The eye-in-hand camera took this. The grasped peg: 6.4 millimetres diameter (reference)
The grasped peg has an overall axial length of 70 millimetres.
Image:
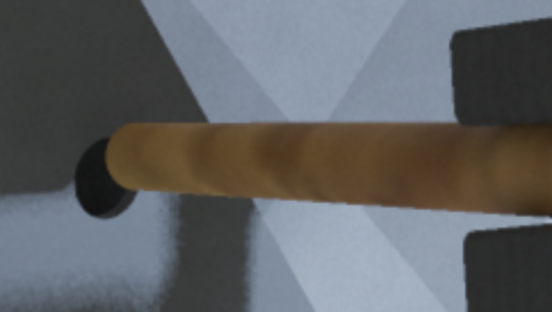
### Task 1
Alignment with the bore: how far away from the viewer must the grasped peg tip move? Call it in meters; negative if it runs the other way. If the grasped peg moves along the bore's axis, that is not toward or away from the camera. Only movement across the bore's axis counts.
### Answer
+0.0005

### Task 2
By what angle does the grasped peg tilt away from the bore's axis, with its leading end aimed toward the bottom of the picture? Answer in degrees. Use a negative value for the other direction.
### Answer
+4.9

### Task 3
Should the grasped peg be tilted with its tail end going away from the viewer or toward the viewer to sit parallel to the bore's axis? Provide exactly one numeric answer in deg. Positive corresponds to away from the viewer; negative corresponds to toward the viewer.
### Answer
+11.6

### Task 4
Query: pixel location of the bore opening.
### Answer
[108, 178]

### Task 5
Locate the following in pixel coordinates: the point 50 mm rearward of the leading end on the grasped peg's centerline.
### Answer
[474, 167]

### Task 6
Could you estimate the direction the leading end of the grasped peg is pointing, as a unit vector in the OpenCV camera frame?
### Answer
[-0.62, -0.05, 0.78]

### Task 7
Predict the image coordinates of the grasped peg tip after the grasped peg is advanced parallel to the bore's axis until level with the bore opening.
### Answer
[110, 151]
